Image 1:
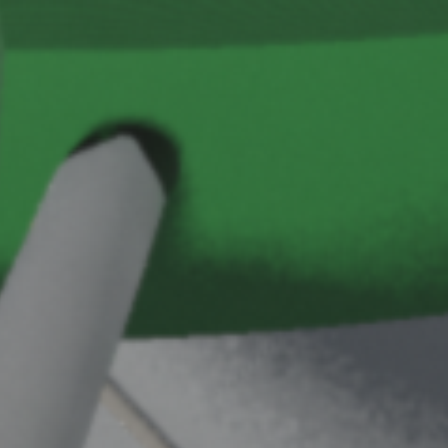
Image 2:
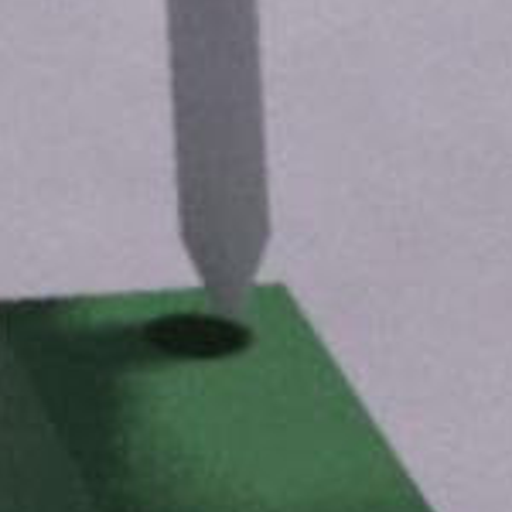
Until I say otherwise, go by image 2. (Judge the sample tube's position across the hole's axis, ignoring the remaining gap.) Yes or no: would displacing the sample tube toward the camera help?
Yes
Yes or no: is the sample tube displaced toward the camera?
No
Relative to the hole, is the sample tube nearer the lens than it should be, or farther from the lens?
Farther
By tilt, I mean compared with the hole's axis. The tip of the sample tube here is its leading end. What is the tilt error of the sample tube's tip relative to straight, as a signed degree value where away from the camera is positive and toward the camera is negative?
-18°
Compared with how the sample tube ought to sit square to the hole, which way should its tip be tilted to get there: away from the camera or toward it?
Away from the camera
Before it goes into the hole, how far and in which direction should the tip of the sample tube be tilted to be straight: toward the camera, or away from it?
18° away from the camera
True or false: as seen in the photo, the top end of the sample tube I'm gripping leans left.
True
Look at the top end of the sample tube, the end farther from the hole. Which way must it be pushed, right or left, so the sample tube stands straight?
Right
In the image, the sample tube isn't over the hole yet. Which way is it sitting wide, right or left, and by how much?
Right, 4.0 mm
